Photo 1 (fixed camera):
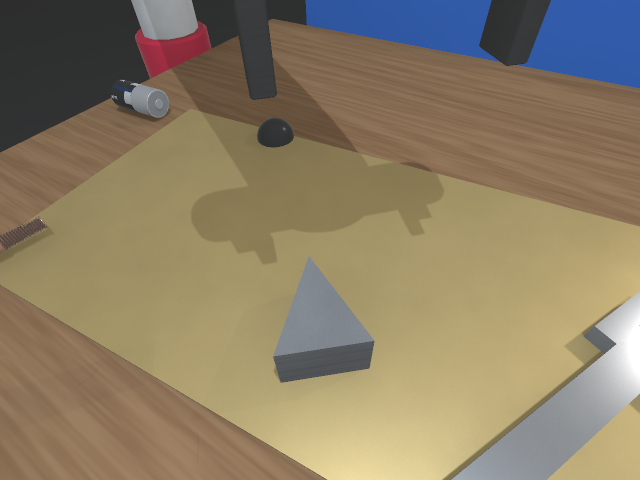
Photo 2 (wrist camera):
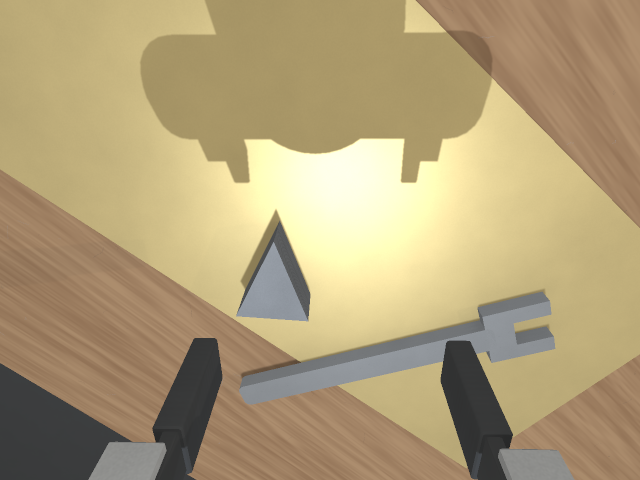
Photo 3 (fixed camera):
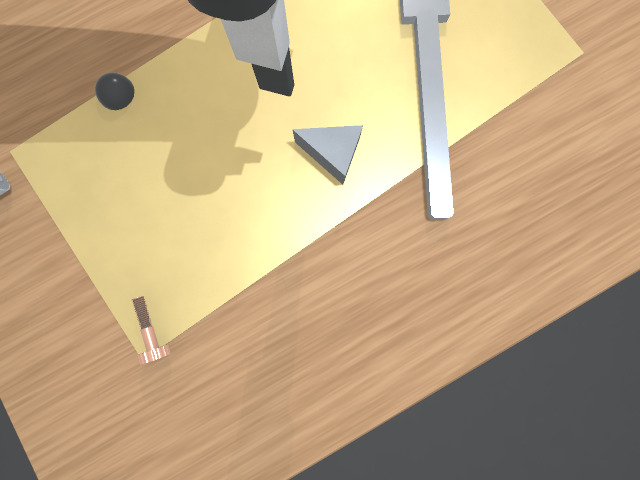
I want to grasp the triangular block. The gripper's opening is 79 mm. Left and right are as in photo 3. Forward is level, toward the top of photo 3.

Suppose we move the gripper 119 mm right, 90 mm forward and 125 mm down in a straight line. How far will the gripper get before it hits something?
About 177 mm
